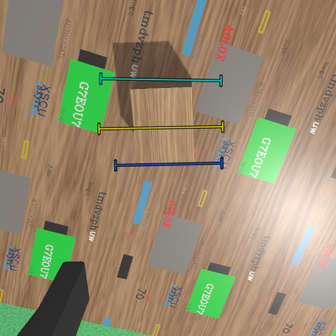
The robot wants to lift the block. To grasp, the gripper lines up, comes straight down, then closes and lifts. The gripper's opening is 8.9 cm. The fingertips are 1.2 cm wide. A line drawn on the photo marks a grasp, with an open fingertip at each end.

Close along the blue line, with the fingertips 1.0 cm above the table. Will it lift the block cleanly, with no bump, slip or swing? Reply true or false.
false
